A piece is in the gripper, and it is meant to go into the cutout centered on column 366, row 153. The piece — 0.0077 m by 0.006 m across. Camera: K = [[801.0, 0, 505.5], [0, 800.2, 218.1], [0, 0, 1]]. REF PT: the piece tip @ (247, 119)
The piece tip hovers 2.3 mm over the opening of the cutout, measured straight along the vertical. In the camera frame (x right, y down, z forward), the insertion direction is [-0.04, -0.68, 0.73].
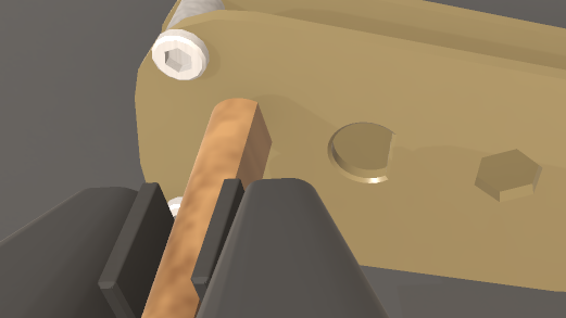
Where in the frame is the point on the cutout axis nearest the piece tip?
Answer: (365, 165)
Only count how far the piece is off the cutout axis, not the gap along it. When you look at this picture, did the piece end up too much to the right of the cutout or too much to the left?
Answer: left
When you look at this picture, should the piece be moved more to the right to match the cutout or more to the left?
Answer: right
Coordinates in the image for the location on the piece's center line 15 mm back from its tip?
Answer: (216, 220)
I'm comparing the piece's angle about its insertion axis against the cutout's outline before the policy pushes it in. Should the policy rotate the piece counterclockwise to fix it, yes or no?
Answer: No.
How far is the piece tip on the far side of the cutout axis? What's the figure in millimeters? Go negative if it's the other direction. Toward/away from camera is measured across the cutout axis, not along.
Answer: -2.5
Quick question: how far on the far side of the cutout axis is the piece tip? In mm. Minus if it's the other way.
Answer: -2.5
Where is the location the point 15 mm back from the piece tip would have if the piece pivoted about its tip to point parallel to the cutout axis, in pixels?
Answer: (218, 207)
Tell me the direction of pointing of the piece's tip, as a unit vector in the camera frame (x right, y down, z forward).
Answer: [0.01, -0.78, 0.63]
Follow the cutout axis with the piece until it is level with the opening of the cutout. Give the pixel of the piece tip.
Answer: (251, 108)
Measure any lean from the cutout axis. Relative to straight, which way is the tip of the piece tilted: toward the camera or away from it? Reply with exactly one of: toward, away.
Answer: toward
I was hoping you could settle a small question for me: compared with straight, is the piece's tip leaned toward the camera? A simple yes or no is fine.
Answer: Yes
